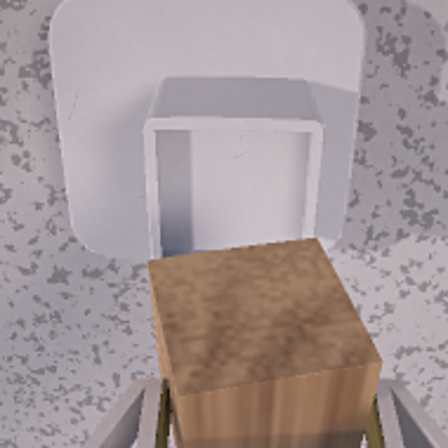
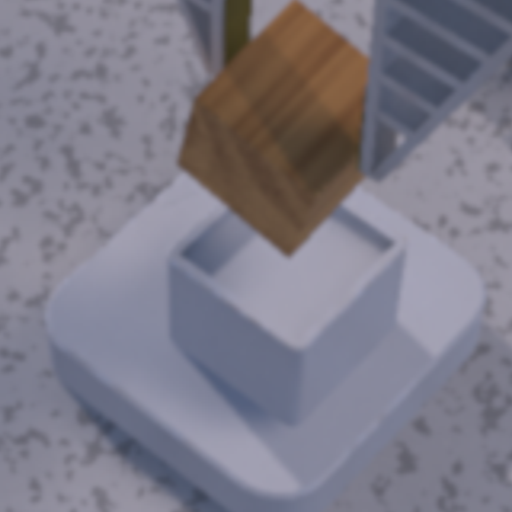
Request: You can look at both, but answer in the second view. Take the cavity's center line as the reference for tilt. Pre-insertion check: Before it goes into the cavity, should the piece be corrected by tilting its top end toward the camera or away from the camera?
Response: Its top end should be tilted 13° away from the camera.
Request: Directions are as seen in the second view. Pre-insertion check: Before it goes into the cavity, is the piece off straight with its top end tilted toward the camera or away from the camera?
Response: Its top end is tilted 13° toward the camera.
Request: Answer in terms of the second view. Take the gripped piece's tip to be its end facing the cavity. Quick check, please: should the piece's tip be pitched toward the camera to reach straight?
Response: Yes
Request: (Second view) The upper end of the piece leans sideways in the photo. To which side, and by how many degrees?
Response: Right, 8°
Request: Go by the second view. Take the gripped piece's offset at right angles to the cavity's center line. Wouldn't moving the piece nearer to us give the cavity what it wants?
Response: No
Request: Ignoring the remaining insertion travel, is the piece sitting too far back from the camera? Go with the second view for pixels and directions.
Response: No.
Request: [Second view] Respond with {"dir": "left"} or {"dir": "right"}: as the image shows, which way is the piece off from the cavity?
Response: {"dir": "left"}
